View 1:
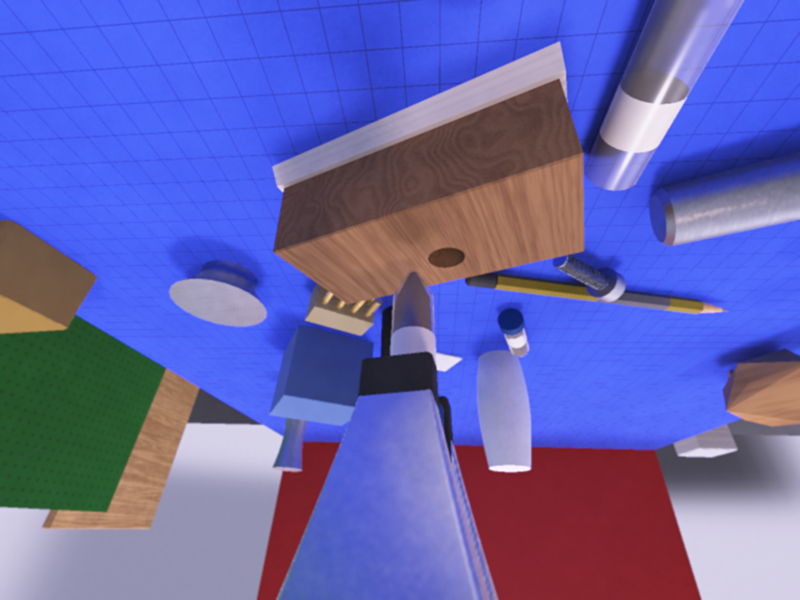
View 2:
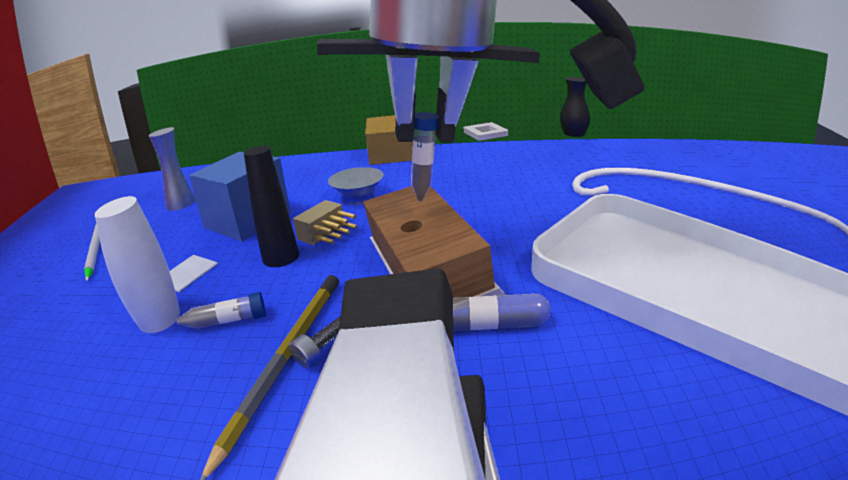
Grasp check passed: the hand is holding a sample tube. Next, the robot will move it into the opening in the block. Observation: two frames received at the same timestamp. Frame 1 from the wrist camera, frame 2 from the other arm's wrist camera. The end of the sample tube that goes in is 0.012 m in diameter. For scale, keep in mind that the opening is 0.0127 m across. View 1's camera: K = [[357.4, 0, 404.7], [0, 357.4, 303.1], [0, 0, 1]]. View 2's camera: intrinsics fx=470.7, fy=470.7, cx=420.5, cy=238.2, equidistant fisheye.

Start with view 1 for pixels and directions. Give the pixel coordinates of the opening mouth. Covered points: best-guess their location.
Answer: (446, 258)
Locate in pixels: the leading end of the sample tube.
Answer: (413, 272)
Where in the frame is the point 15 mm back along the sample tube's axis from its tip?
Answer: (413, 309)
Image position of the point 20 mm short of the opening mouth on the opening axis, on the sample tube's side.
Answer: (450, 310)
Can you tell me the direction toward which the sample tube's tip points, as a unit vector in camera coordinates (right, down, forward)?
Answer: [0.02, -0.77, 0.63]
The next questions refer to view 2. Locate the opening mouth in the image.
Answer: (411, 226)
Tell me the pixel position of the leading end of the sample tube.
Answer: (420, 201)
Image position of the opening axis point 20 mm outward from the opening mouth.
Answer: (404, 195)
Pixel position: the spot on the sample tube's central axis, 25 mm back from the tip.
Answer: (422, 161)
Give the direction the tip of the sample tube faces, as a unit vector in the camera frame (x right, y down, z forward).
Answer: [-0.06, 0.85, 0.52]
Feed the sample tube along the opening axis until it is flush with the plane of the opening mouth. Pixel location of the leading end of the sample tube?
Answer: (422, 214)
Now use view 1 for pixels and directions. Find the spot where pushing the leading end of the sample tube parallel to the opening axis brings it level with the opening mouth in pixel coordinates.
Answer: (412, 248)
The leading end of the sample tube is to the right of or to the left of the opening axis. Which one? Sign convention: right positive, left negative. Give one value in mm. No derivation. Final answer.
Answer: -11.2
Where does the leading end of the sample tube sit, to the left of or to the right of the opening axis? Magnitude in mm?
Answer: 11.2 mm left
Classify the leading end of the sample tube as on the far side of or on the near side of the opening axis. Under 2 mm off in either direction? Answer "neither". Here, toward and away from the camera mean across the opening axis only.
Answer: near side
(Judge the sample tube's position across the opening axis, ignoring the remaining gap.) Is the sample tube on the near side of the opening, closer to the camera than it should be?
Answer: Yes
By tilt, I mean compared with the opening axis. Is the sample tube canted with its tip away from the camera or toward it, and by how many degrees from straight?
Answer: Tip away from the camera, 14°
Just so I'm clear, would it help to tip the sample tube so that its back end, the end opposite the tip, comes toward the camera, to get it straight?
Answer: No
